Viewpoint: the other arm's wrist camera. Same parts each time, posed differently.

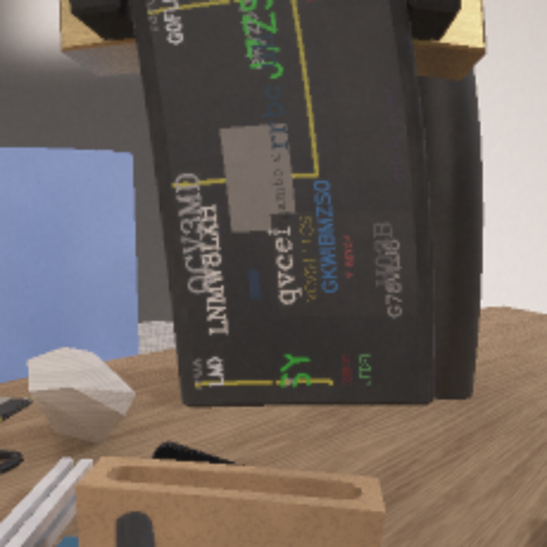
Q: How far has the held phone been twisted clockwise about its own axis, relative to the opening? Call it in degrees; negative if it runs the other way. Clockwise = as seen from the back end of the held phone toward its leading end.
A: 0

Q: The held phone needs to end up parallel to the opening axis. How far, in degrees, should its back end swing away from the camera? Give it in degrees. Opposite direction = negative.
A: +2

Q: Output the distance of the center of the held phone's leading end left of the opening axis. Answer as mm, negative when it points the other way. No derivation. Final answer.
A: -17.2

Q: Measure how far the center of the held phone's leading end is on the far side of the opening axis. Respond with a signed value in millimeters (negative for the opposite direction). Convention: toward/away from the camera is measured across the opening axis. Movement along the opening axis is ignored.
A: -0.5

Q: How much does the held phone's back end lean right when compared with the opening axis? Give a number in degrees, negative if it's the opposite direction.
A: -5

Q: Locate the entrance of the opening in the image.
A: (232, 480)

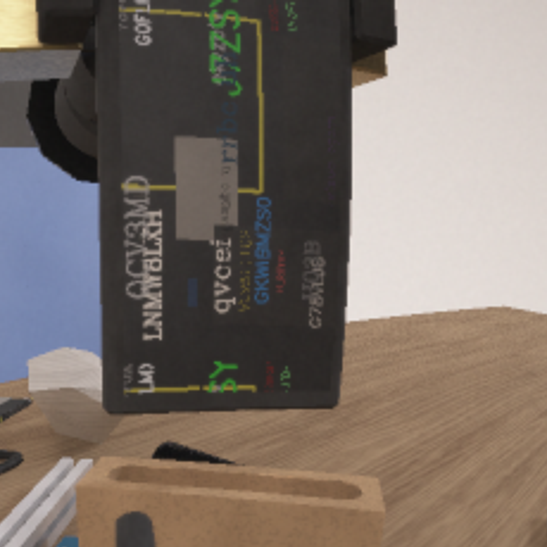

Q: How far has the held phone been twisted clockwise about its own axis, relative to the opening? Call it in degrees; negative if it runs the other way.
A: -25

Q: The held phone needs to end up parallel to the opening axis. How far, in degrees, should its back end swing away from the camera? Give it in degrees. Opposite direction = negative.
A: 0

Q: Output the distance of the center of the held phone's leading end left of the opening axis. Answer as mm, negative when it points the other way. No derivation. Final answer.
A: +2.2

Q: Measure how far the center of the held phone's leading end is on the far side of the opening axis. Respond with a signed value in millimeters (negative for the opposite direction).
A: +3.2

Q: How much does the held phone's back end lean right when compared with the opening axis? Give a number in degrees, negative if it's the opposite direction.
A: +1

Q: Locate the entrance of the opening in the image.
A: (232, 480)
